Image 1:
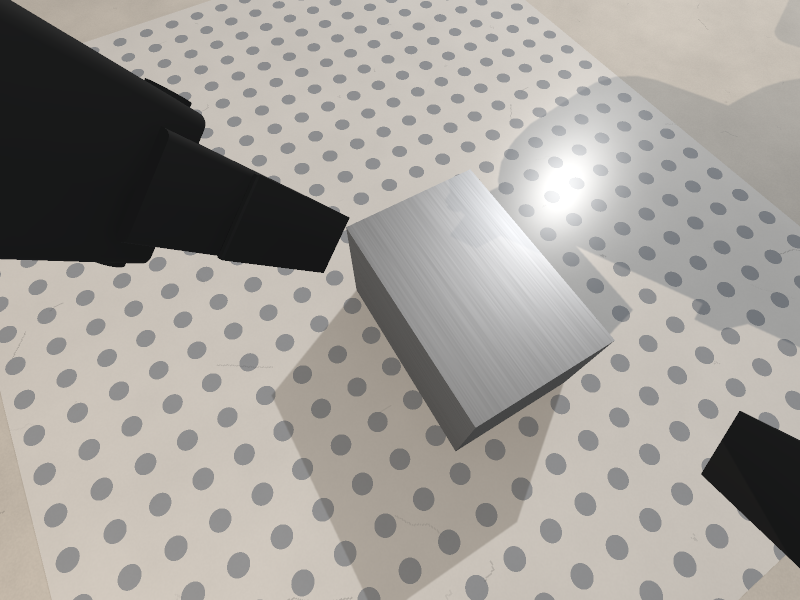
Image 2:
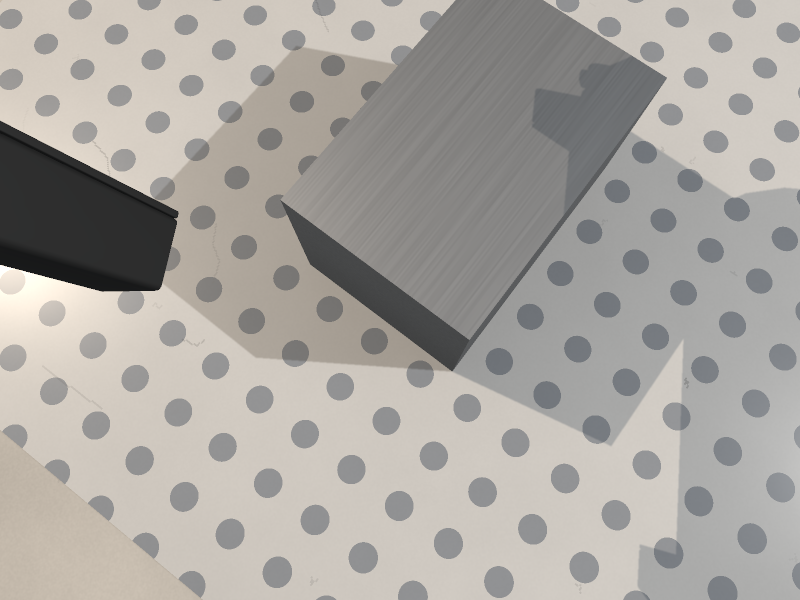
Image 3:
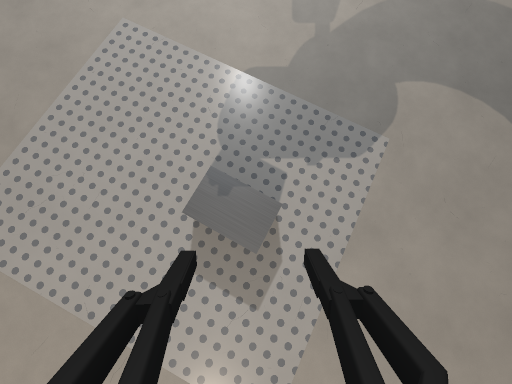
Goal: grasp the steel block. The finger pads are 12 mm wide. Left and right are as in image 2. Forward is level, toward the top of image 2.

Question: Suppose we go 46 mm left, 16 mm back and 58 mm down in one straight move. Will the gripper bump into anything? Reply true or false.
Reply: false
